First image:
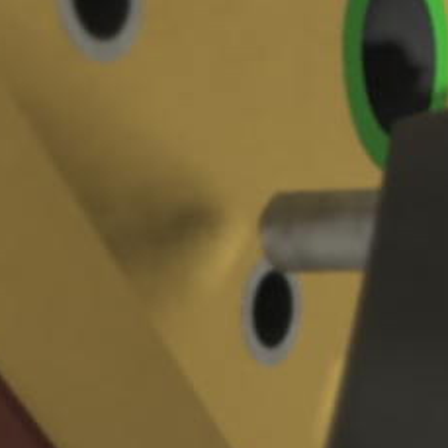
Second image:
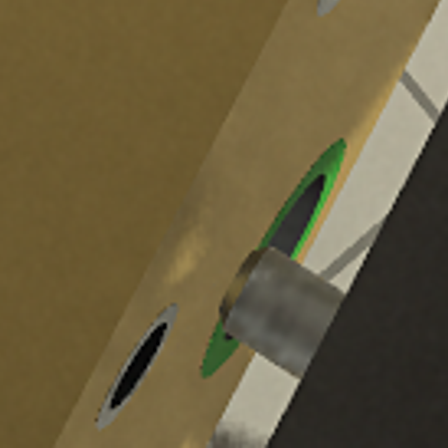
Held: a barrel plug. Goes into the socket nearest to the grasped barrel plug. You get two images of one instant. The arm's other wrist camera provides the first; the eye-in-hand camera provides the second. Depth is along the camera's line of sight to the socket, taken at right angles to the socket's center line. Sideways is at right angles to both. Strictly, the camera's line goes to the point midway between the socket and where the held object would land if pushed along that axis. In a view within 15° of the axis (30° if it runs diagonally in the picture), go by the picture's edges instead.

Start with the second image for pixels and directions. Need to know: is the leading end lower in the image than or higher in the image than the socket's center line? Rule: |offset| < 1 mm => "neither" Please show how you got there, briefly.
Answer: Leading end at [236, 280], socket at [137, 365]
Gap along the axis ≈ 2.8 mm
Pushed straight in, it lands at [197, 254]
Its miss has a component of 125.6 px up in the image
Scale that way ≈ 17.81 px/mm
Offset = 125.6 / 17.81 = 7.1 mm
=> Higher
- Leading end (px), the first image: [271, 232]
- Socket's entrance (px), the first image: [272, 309]
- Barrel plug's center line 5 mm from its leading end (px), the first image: [338, 230]
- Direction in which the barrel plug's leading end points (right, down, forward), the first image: [-0.95, 0.03, 0.32]
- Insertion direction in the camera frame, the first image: [-0.93, -0.02, 0.37]
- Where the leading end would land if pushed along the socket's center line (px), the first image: [235, 231]

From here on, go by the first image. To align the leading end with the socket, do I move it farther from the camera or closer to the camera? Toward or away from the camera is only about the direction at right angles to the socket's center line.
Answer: Farther

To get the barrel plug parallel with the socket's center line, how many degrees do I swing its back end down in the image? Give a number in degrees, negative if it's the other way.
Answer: 3

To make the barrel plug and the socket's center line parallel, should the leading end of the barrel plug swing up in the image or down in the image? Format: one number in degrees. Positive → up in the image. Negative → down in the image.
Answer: 3
